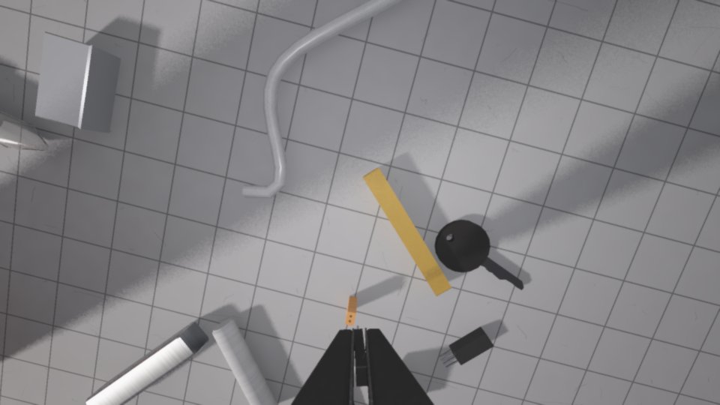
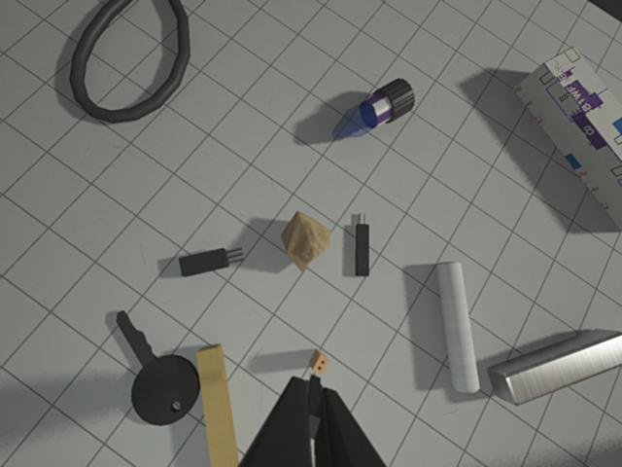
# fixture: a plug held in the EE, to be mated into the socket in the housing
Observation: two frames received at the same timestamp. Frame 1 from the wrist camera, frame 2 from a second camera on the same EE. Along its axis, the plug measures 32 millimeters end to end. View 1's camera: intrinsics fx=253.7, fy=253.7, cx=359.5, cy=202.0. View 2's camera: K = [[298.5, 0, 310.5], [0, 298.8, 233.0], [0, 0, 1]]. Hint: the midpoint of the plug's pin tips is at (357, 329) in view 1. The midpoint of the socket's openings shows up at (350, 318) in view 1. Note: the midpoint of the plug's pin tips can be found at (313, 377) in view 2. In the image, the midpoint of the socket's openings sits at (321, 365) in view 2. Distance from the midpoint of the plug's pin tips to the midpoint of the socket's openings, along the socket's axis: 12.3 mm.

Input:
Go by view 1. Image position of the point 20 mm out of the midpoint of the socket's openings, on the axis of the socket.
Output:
(347, 347)

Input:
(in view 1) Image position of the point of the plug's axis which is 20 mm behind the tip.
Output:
(359, 355)

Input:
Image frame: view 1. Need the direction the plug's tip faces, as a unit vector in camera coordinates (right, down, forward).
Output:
[-0.05, 0.04, 1.00]

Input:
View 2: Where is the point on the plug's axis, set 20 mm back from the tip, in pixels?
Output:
(312, 404)

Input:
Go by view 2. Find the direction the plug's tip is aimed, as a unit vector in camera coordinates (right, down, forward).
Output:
[0.02, 0.07, 1.00]

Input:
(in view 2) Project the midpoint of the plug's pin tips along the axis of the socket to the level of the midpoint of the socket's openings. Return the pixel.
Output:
(309, 369)

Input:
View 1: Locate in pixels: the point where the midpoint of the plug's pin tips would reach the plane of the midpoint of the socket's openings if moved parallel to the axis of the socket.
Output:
(358, 313)

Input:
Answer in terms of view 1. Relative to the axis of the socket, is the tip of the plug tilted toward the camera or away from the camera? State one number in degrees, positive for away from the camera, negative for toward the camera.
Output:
10

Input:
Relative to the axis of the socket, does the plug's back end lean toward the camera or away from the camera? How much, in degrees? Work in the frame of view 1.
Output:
10° toward

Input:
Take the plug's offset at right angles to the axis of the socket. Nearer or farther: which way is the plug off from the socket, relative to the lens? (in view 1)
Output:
Nearer

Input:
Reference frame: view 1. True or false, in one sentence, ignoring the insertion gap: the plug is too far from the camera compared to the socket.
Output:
False, it is not too far from the camera.

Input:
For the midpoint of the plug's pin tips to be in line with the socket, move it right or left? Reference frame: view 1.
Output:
left

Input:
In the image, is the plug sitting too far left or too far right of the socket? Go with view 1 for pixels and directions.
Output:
Right

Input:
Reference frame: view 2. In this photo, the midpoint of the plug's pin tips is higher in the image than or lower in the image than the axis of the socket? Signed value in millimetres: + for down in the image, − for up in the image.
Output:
1.3

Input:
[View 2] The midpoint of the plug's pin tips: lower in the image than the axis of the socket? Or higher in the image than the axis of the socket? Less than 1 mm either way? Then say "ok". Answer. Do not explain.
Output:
lower

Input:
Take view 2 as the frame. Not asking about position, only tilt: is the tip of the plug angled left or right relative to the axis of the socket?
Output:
right

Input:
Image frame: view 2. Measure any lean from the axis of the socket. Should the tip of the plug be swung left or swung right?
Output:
It should be swung left.

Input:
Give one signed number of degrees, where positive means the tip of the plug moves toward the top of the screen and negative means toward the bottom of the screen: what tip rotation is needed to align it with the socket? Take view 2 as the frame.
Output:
-8

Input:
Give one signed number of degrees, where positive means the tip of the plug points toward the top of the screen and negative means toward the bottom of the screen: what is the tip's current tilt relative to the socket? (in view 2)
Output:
8
